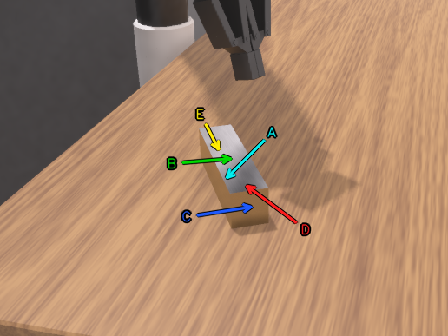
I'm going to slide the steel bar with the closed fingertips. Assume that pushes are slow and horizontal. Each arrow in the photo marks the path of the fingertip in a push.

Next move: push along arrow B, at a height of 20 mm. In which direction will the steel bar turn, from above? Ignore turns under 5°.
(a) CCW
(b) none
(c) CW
c
